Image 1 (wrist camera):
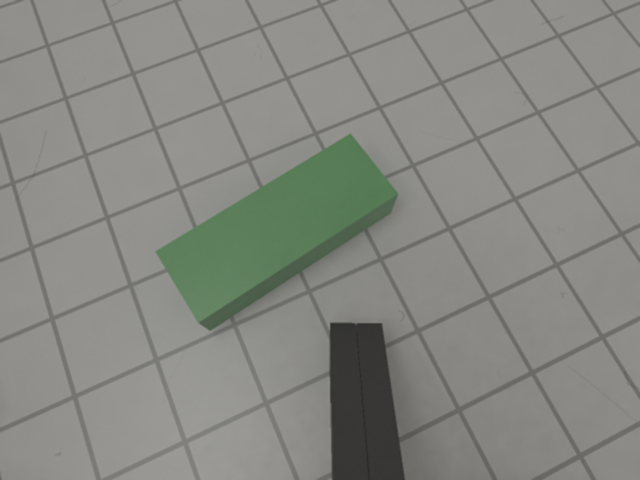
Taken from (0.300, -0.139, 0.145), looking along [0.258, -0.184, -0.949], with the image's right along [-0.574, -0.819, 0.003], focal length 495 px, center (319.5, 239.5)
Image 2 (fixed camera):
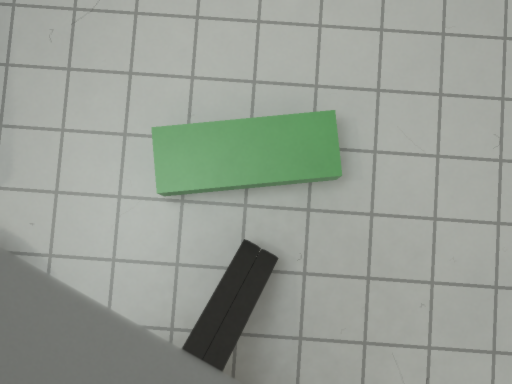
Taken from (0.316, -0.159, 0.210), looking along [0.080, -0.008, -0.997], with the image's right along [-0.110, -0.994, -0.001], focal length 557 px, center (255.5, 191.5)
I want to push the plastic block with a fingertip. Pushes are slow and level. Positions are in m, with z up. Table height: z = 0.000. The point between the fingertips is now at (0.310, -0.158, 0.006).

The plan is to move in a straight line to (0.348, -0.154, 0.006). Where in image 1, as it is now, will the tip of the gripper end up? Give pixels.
(264, 236)

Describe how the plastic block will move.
It slides, and turns clockwise by about 30° (seen from above).

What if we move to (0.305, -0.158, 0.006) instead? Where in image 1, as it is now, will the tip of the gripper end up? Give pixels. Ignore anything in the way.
(364, 348)
